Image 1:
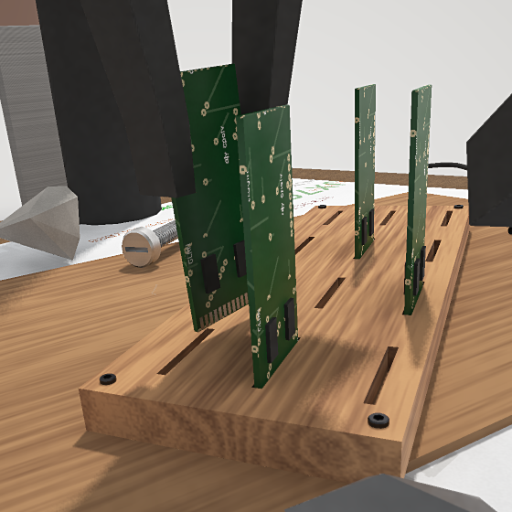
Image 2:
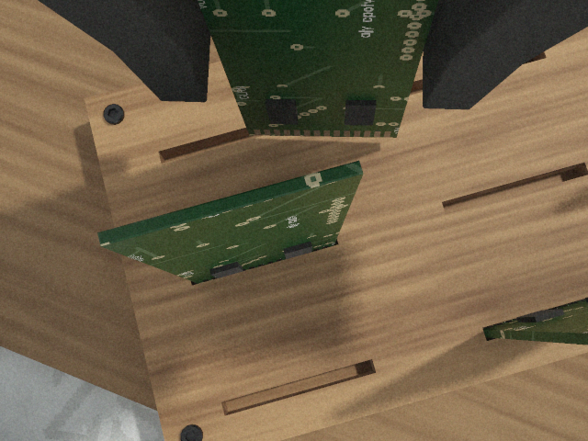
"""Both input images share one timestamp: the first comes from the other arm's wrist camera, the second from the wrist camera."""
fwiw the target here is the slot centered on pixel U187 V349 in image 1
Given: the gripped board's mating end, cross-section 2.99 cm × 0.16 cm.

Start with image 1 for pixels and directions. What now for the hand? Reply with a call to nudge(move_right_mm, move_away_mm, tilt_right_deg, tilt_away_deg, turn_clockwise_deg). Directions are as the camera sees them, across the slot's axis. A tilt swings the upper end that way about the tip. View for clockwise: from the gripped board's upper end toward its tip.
nudge(-13.3, -13.8, 3, 0, -18)
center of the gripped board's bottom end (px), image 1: (230, 313)
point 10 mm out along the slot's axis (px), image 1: (184, 316)
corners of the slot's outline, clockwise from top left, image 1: (156, 373), (207, 328), (215, 329), (165, 375)
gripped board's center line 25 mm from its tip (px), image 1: (218, 232)
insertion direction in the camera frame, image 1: [0.09, 0.92, 0.37]
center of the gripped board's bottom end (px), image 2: (322, 133)
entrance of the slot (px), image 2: (230, 137)
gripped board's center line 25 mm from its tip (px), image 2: (320, 83)
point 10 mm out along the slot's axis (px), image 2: (225, 123)
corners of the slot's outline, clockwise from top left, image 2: (158, 151), (299, 112), (303, 124), (161, 163)
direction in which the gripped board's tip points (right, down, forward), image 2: [0.06, 0.20, 0.98]
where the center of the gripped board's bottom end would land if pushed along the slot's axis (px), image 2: (321, 139)
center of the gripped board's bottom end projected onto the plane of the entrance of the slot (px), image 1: (231, 326)
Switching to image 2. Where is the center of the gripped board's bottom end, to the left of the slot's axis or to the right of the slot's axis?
right
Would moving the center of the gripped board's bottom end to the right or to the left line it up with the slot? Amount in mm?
left, 19 mm
